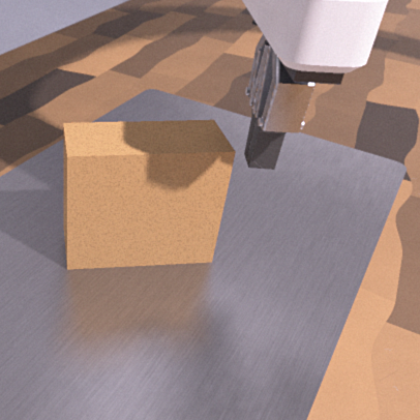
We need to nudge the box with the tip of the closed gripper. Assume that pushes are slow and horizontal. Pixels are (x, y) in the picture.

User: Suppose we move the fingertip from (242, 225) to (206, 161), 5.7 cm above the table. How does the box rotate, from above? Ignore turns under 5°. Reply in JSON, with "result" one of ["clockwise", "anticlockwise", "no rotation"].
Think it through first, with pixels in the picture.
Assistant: In the picture, it goes mostly up.
The center of mass is at (140, 195). Projected to the push's height, it's at (142, 175).
The push's line passes right of the center of mass.
Pushing up, right of the center of mass, turns it counterclockwise.
Answer: {"result": "anticlockwise"}
